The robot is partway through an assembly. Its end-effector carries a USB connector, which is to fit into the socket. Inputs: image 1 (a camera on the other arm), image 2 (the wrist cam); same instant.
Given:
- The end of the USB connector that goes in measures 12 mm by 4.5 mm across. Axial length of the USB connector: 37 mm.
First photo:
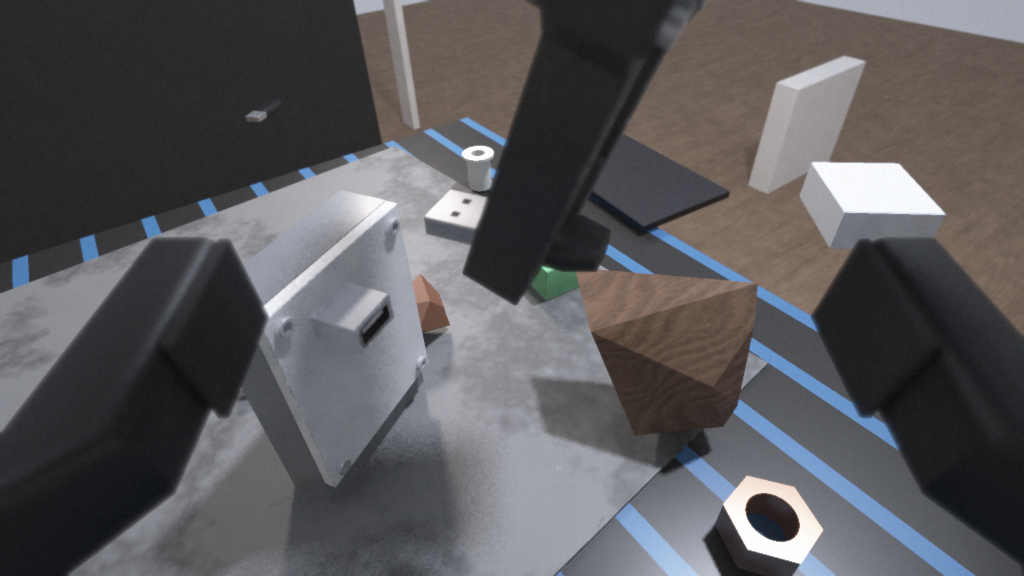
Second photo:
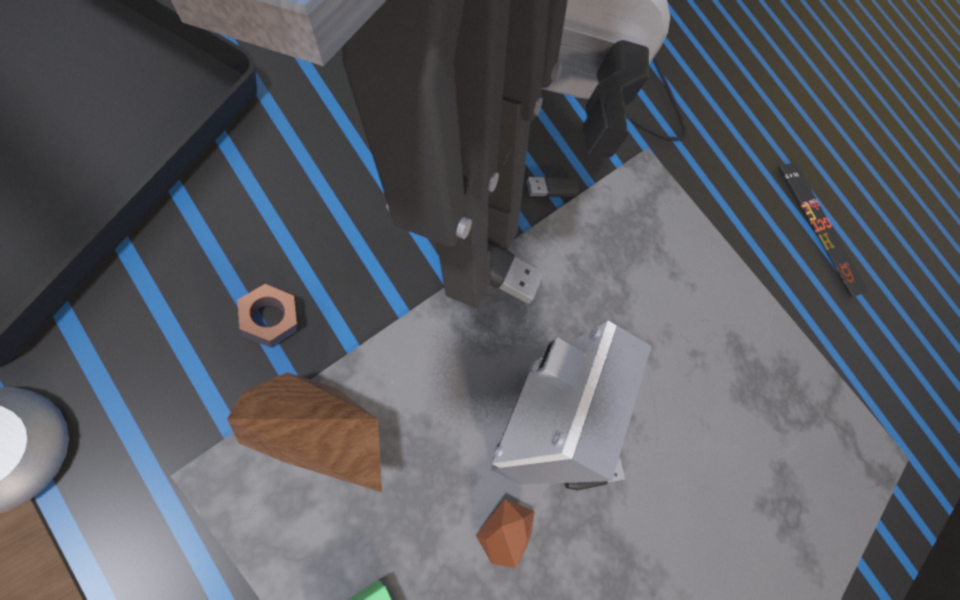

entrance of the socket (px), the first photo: (375, 324)
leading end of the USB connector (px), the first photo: (438, 211)
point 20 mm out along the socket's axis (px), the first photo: (436, 343)
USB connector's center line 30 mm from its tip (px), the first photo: (570, 242)
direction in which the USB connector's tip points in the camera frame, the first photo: [-0.92, -0.25, 0.30]
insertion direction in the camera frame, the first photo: [-0.91, -0.24, 0.33]
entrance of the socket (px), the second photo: (545, 355)
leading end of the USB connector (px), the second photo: (536, 287)
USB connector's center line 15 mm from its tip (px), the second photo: (499, 267)
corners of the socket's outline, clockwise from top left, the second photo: (548, 344), (553, 341), (543, 366), (538, 369)
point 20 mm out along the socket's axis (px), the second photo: (506, 333)
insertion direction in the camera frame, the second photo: [0.86, 0.49, 0.13]
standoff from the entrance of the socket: 26.8 mm
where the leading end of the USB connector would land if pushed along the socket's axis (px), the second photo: (599, 325)
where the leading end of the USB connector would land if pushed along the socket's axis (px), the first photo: (338, 188)
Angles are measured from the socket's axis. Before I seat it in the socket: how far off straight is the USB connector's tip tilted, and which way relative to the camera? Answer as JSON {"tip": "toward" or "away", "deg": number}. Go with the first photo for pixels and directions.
{"tip": "toward", "deg": 2}
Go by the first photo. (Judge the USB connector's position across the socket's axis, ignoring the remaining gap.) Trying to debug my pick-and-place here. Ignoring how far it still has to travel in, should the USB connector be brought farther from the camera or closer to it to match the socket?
Farther
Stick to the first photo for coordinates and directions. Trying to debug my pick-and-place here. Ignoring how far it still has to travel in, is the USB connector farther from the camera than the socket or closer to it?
Closer
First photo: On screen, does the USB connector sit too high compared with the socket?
Yes
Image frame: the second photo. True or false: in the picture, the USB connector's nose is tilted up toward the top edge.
True
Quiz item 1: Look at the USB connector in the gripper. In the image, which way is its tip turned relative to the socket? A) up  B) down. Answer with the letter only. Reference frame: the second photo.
A
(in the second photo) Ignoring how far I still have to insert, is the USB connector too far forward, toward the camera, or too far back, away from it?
It's too far forward.
